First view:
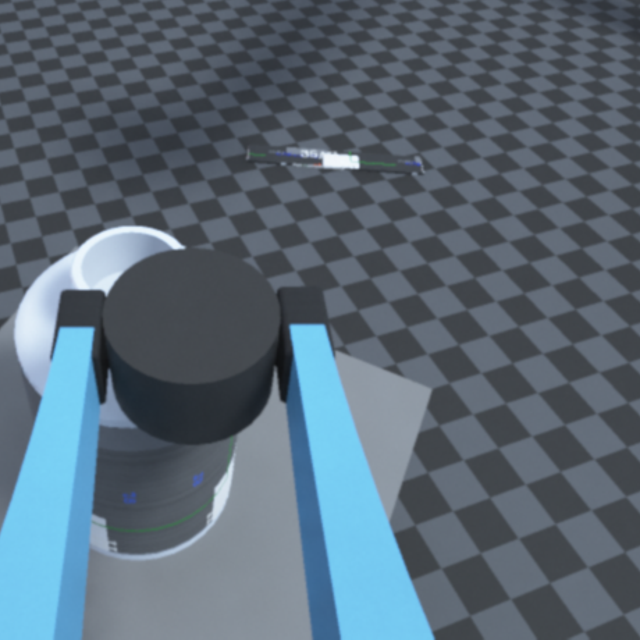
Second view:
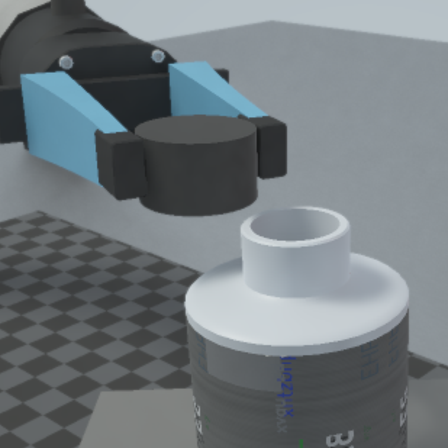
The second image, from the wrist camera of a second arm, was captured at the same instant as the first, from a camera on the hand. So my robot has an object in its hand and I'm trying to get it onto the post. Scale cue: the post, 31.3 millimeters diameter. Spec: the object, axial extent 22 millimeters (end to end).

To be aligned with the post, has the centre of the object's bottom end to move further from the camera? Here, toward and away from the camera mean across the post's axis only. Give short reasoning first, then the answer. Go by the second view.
The second view: lower end at [199, 197], post at [295, 224]
The first view: lower end at [192, 373], post at [130, 265]
Let g be the gap along the axis, d the offset away from the second view's camera, and s the offset to the right in the second view
s ≈ -27.8 mm
In the second view it looks 9.3 mm out along the axis: 0.93 g + 0.36 d + 0.02 s = 9.3
In the first view it looks -24.8 mm out along the axis: 0.7 g - 0.63 d + 0.33 s = -24.8
Solving: g = 0.7 mm, d = 25.6 mm
=> no
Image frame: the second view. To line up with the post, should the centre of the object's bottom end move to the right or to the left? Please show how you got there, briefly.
Lower end at [199, 197], post at [295, 224]
Gap along the axis ≈ 0.8 mm
Pushed straight on, it lands at [199, 199]
Its miss has a component of 94.1 px to the left
Scale that way ≈ 3.38 px/mm
Offset = 94.1 / 3.38 = 27.8 mm
=> right
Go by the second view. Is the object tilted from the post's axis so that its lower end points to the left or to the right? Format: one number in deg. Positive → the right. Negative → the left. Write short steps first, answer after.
Lower end at [199, 197]
20 mm back along its center line: [196, 134]
If it were straight, that would be at [194, 134]
The difference has a component of 2.2 px to the right
At about 3.38 px/mm, that's 2.2 / 3.38 = 0.7 mm
Its top leans asin(0.7 / 20) = 2° that way, so its lower end points to the left
=> -2
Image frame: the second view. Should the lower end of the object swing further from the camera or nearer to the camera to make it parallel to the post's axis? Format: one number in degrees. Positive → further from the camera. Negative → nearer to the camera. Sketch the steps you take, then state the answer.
If it were straight, the object would be seen about 71° from end-on
It's seen about 72° from end-on
Its top leans 72 - 71 = 1° further from the camera, so its lower end points nearer to the camera
=> 1
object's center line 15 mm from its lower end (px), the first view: [191, 331]
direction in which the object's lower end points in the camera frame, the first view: [0.03, 0.72, 0.69]
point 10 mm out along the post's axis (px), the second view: [294, 191]
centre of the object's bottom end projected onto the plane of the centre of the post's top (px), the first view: [192, 375]
